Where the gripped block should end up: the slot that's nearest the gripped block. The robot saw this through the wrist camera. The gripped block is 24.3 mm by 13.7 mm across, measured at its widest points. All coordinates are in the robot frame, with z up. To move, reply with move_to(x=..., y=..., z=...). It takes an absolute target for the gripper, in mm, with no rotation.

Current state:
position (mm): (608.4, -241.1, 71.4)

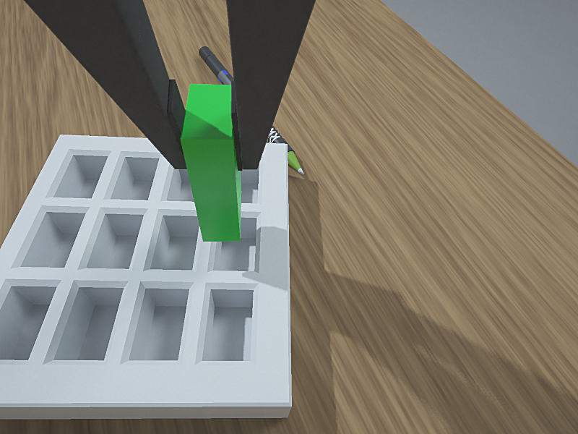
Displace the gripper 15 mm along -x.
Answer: move_to(x=593.4, y=-241.1, z=71.4)
